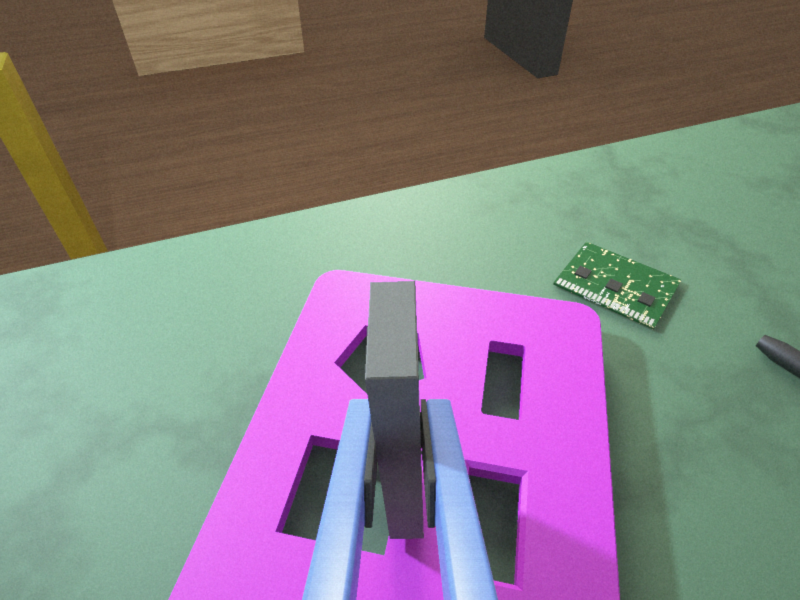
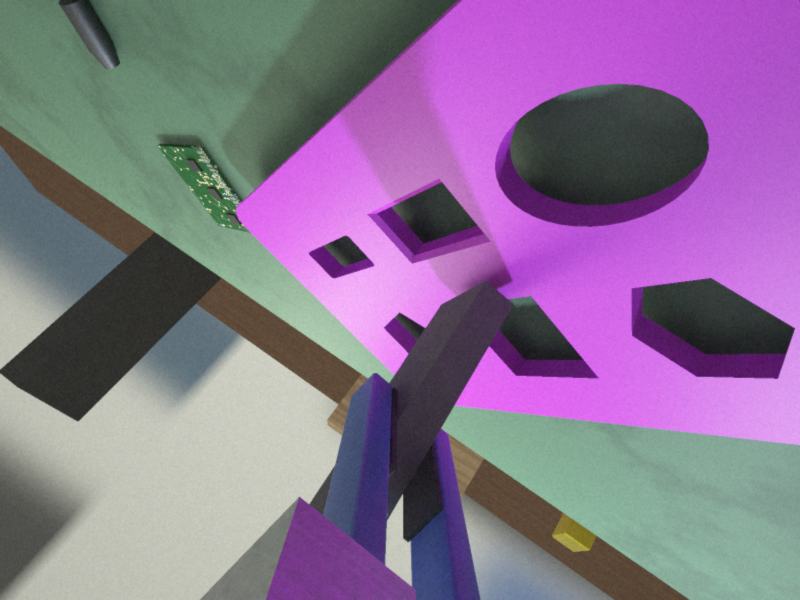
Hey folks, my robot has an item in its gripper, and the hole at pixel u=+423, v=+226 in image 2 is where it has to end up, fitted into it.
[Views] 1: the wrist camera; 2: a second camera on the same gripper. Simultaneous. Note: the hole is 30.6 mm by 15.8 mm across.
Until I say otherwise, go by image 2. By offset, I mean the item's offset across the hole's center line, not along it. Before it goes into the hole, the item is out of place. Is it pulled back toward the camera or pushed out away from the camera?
Pushed out
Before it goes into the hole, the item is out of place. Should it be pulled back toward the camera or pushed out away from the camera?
Pulled back
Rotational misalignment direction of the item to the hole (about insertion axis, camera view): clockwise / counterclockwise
counterclockwise
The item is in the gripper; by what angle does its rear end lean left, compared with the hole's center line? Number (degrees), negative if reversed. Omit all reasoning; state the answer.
-2
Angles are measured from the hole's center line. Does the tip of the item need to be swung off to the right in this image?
Yes.
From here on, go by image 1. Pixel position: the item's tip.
(406, 495)
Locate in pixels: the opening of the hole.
(491, 519)
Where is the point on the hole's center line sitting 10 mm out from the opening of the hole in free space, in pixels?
(495, 503)
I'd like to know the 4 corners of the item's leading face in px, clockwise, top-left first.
(390, 457), (421, 456), (423, 538), (389, 539)
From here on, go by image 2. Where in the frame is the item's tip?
(475, 303)
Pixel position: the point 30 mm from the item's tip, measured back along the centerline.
(416, 397)
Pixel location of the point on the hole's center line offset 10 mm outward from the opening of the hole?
(401, 253)
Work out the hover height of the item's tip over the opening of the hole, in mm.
3.3 mm
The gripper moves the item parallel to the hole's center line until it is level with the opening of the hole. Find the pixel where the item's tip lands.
(481, 294)
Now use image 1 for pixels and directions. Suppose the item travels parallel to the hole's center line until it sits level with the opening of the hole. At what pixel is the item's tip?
(406, 501)
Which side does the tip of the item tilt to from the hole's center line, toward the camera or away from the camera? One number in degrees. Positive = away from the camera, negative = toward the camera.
1
